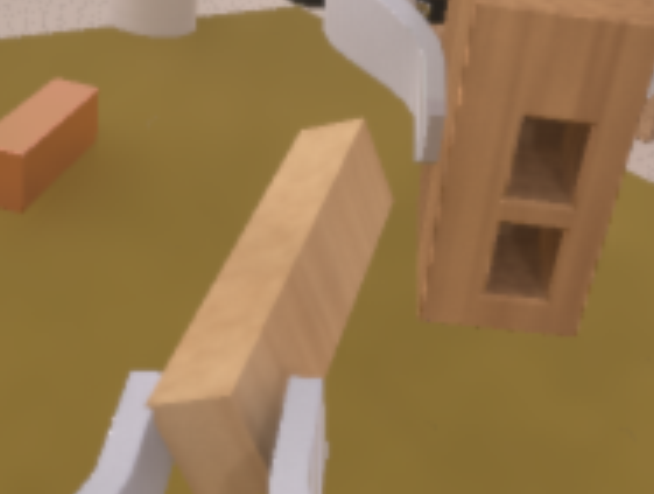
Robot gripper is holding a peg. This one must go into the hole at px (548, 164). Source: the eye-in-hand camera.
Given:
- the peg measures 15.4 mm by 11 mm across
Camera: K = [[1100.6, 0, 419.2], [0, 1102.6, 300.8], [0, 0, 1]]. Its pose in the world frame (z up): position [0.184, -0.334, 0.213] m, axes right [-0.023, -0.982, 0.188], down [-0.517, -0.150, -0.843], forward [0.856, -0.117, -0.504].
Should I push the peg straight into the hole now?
Not yet. Tilt the peg's back end 10° right and 3° farther from the camera, pivoting on its tip. Roll it 25° clockwise, as seen from its back end. Move the peg 32.9 mm right and 2.3 mm farther from the camera. Then slide it straight in.

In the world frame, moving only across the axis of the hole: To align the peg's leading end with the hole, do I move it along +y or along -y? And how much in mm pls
-y, 32.5 mm

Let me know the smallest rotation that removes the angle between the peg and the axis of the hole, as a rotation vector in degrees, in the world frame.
[-1, 0, 10]

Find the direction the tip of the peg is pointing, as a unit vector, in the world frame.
[0.97, -0.18, 0.13]

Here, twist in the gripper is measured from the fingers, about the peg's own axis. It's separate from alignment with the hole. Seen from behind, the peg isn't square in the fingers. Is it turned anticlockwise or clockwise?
anticlockwise

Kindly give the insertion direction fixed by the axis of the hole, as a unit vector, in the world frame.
[0.99, 0.00, 0.14]
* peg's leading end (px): (348, 165)
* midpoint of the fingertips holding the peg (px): (234, 404)
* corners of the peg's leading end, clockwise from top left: (301, 130), (364, 117), (393, 200), (332, 210)
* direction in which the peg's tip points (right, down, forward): [0.18, -0.59, 0.79]
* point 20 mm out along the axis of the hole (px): (560, 234)
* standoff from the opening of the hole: 1.8 mm
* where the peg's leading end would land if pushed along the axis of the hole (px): (348, 159)
